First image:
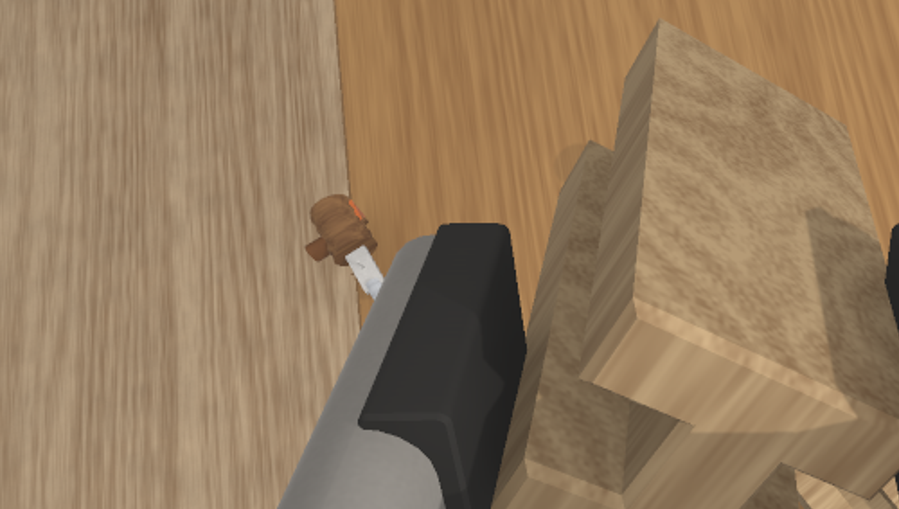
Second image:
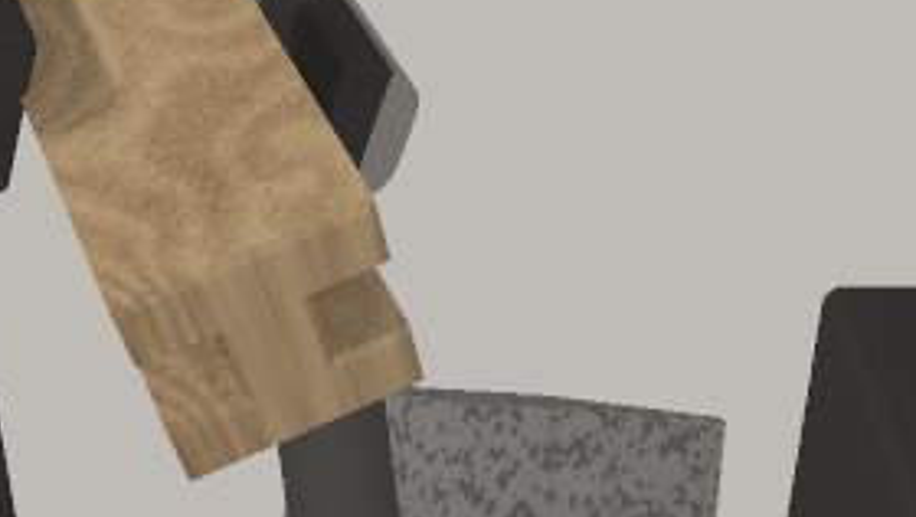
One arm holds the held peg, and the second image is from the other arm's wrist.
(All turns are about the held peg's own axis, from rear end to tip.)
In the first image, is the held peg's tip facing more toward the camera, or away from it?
Away
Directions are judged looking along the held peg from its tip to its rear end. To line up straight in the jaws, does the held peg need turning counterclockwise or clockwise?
Clockwise
